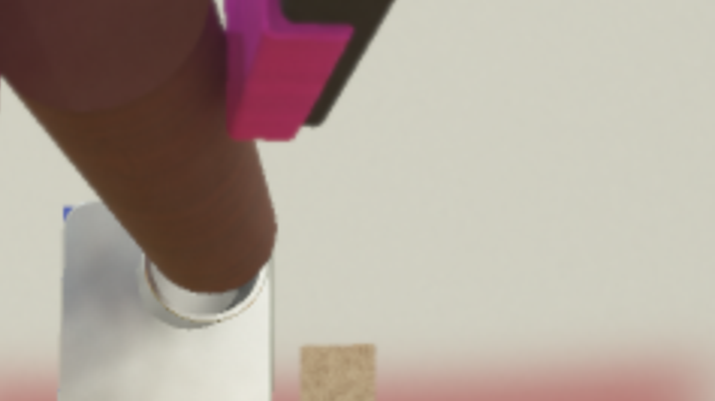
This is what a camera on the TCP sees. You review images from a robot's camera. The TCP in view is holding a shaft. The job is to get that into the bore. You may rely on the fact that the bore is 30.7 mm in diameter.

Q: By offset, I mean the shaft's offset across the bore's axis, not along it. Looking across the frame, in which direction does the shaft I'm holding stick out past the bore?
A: To the left.

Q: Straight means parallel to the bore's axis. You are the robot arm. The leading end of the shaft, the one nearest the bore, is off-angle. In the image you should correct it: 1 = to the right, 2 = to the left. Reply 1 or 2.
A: 2

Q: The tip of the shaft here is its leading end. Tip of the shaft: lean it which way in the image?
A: Left

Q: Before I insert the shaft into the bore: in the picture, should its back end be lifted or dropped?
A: Dropped

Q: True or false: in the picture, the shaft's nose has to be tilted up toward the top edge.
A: True

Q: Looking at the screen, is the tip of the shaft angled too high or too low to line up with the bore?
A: Too low
